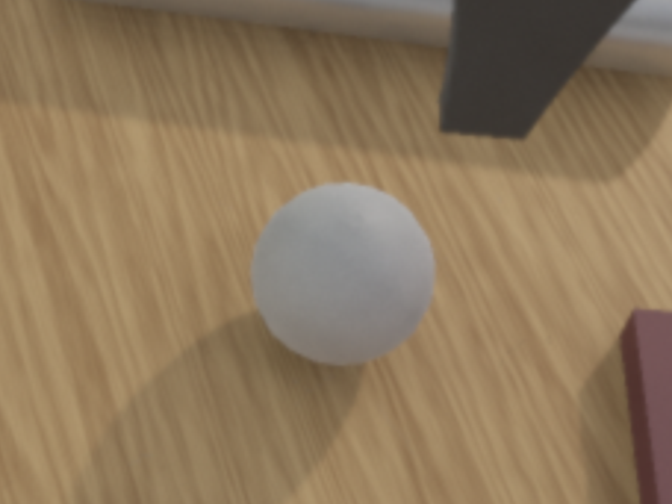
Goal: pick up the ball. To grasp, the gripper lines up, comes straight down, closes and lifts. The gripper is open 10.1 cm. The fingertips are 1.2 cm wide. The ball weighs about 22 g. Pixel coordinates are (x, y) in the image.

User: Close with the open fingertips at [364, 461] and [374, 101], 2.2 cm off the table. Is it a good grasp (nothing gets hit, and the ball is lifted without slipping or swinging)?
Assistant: Yes
